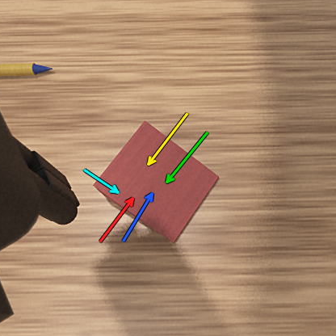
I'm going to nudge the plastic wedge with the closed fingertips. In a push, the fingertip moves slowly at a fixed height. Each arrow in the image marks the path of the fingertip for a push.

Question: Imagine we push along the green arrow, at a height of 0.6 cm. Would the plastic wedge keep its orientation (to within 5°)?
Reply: No
